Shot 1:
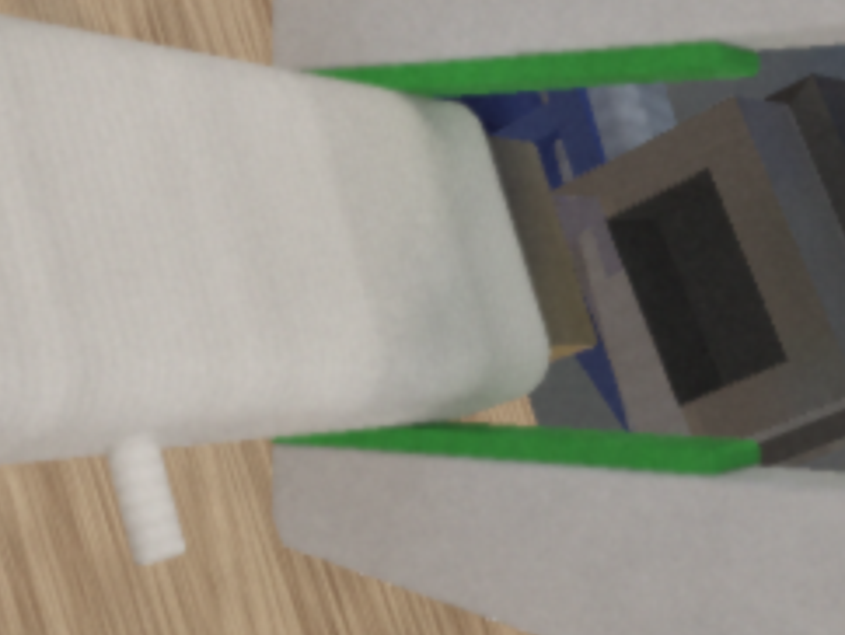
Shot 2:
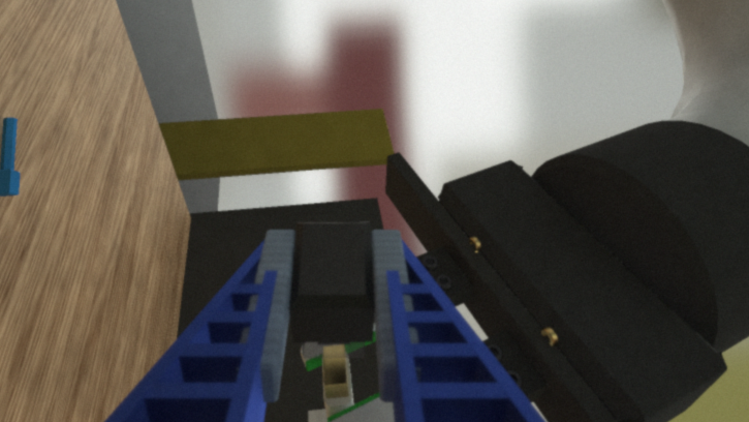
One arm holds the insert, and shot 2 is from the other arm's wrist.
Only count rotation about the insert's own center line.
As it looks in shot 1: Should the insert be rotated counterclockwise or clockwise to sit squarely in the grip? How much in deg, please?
20° clockwise

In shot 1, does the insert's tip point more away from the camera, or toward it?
away
